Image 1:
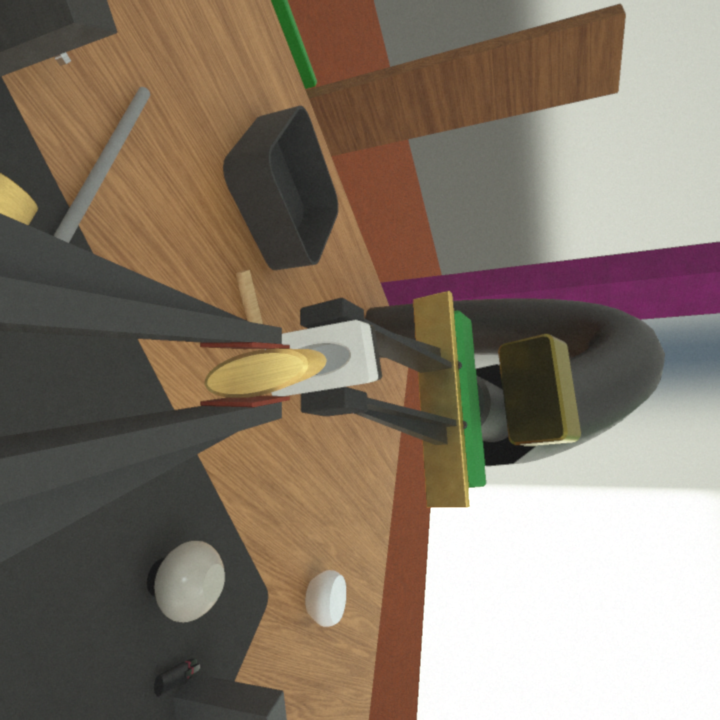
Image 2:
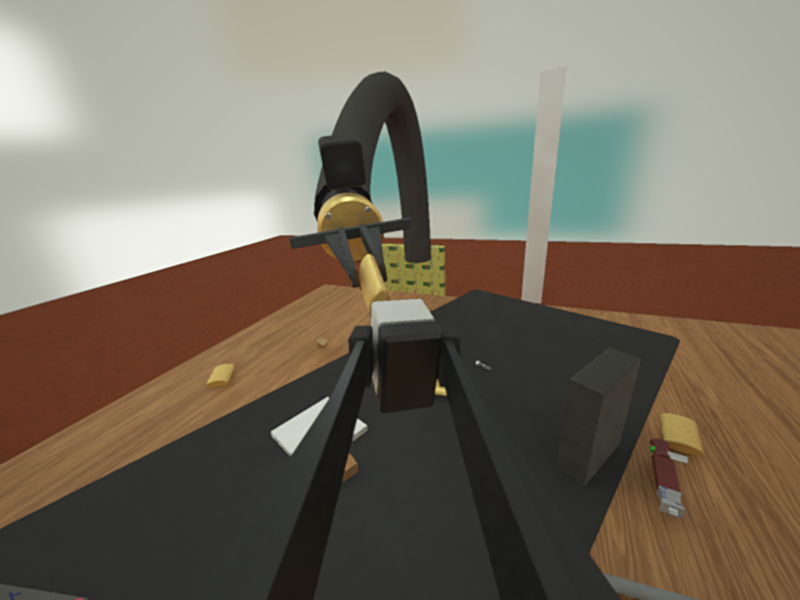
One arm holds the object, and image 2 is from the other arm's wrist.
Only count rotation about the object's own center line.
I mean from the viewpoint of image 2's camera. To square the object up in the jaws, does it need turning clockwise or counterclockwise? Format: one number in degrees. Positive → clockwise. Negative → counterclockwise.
-12.3
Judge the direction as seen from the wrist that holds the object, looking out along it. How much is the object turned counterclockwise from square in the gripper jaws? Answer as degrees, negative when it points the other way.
12.3
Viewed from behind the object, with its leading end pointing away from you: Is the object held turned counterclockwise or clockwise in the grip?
counterclockwise
